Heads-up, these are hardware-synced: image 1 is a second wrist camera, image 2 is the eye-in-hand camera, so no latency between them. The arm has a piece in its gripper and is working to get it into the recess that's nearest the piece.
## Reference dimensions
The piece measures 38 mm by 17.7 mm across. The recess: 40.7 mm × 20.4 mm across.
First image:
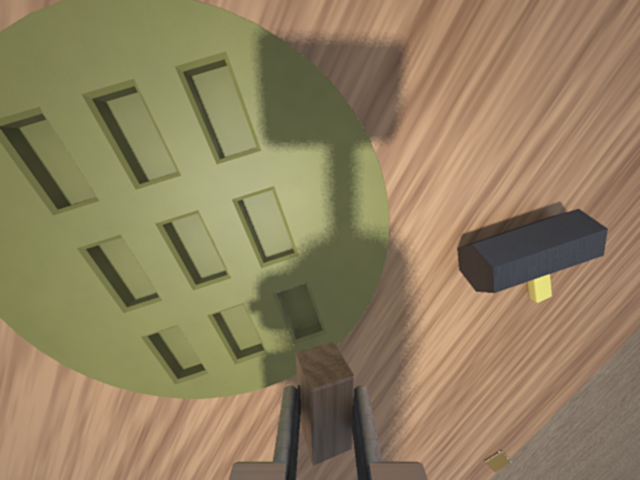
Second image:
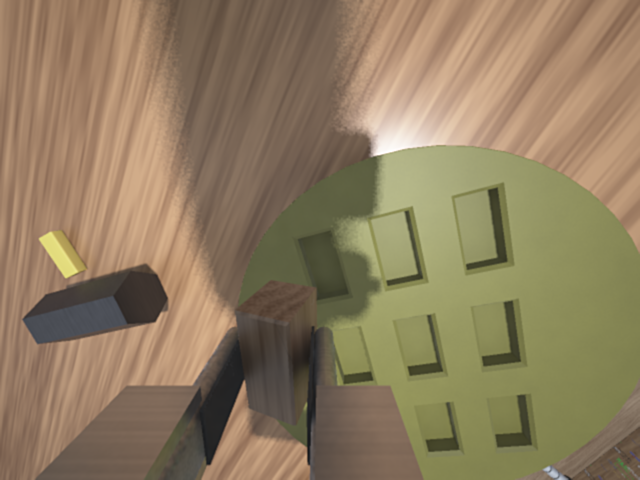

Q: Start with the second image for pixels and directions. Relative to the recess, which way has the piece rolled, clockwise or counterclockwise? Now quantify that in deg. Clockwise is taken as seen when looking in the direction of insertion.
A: 16° clockwise
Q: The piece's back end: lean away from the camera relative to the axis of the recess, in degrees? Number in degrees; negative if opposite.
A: 7
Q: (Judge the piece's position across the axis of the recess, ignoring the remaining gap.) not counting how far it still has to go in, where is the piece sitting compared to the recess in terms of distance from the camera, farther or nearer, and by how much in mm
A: farther, 4.5 mm
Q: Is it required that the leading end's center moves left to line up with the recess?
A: no
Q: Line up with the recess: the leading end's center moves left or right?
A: right
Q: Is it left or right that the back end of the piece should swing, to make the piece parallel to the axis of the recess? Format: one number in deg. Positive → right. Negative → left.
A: 11
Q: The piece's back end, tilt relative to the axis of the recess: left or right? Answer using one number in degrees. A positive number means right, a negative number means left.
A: -11
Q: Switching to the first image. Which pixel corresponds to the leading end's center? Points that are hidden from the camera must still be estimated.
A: (315, 379)
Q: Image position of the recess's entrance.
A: (300, 314)
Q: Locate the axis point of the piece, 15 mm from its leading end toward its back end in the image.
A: (327, 408)
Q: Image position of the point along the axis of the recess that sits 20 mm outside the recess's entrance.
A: (302, 335)
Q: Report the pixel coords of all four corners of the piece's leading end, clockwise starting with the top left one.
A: (296, 351), (331, 342), (331, 404), (300, 415)
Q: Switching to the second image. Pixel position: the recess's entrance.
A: (323, 268)
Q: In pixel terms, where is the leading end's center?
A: (296, 327)
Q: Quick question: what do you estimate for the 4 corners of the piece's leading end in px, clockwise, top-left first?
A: (273, 281), (315, 288), (317, 371), (280, 360)
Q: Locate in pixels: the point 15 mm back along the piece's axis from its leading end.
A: (276, 356)
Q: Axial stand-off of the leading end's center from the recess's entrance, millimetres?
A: 54.4 mm
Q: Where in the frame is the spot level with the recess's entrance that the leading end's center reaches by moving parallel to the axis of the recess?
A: (317, 273)
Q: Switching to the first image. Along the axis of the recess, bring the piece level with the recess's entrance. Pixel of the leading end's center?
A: (305, 309)
